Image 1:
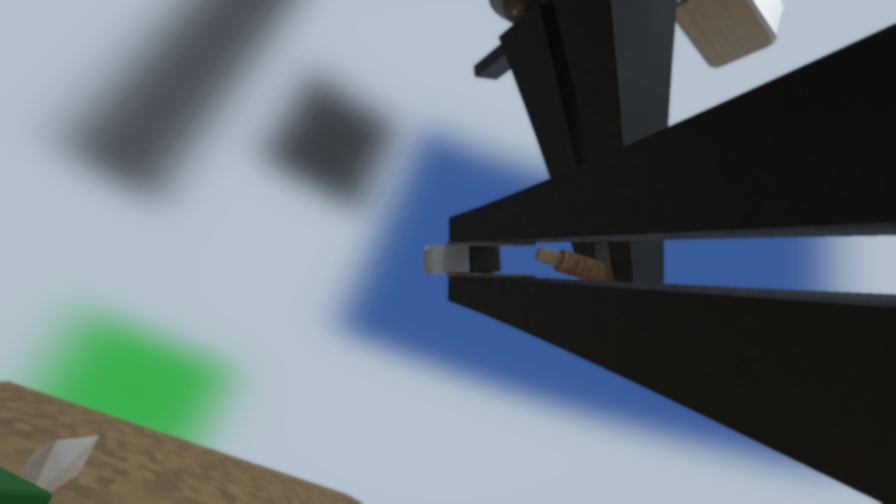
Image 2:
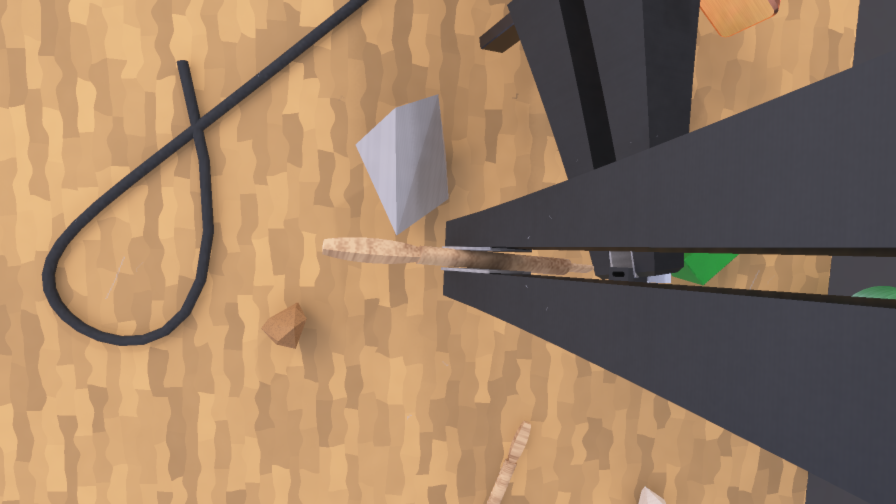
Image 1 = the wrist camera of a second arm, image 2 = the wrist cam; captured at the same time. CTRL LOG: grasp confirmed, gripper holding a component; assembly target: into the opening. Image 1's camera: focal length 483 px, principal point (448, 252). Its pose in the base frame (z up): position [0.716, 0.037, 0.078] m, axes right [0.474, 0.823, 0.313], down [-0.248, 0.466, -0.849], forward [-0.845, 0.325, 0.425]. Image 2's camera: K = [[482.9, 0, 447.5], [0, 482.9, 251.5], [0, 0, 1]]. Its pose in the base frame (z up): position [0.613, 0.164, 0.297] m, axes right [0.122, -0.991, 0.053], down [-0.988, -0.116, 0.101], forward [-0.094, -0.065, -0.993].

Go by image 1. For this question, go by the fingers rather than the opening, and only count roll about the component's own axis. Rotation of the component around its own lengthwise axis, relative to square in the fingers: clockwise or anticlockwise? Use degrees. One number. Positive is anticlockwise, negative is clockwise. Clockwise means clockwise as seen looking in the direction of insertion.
20

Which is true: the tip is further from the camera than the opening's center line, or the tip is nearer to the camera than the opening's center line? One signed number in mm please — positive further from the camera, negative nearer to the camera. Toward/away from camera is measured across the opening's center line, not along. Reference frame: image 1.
-1

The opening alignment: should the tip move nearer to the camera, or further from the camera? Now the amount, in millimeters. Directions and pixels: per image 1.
further, 1 mm

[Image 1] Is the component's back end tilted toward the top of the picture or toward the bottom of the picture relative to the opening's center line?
down

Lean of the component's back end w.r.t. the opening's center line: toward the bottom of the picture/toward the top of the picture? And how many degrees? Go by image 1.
down, 15°

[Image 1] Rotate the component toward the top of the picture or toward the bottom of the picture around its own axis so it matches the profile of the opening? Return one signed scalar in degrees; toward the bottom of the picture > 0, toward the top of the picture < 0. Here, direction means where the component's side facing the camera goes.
-20

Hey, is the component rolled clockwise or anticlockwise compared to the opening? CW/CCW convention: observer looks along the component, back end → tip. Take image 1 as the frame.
anticlockwise

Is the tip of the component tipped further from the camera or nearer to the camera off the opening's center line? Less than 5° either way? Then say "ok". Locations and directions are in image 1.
ok
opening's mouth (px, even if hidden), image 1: (495, 259)
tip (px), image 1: (537, 253)
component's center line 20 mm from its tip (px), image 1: (584, 268)
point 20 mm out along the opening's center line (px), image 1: (546, 259)
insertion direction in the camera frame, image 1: [-0.87, 0.00, -0.49]
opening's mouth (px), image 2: (618, 274)
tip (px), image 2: (590, 269)
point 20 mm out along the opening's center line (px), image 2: (575, 272)
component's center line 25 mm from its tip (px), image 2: (516, 263)
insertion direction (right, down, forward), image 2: [0.85, 0.05, 0.53]
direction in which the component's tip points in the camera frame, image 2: [0.95, 0.08, 0.30]
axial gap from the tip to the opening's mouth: 16 mm
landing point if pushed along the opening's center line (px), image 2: (623, 270)
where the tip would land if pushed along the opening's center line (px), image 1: (497, 253)

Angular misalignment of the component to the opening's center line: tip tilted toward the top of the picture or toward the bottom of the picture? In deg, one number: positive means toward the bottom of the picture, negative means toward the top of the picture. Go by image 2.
2

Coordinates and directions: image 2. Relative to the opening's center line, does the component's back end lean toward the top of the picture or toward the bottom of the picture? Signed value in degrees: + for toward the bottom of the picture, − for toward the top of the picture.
-2
